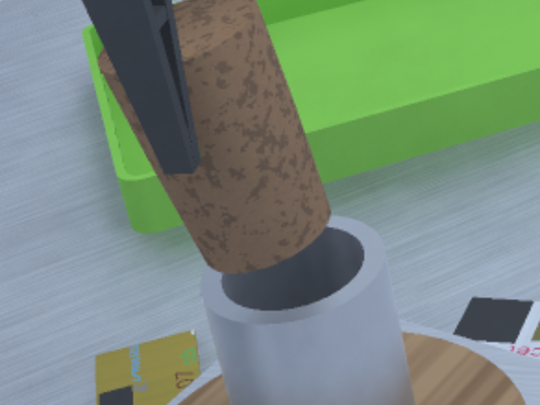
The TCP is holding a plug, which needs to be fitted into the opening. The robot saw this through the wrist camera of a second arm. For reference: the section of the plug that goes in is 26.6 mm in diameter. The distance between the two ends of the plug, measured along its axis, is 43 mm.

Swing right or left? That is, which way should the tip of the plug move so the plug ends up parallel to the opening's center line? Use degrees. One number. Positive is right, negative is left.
-9
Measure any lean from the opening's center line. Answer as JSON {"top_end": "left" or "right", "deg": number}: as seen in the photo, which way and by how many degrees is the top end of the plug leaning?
{"top_end": "left", "deg": 9}
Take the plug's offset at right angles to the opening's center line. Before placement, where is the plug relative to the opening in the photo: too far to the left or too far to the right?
It's too far to the left.
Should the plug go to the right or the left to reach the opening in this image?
The right
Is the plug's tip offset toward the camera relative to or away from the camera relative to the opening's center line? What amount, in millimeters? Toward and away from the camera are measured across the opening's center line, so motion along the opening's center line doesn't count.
8.1 mm toward
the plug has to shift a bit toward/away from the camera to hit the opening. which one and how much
away, 8.1 mm
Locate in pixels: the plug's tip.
(268, 232)
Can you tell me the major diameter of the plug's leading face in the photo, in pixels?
136
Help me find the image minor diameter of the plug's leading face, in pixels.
62
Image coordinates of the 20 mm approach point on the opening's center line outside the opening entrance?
(273, 178)
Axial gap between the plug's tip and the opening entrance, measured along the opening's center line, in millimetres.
13.9 mm
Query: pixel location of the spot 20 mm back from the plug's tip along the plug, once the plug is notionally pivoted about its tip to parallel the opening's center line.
(245, 138)
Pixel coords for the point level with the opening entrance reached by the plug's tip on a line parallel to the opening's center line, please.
(282, 294)
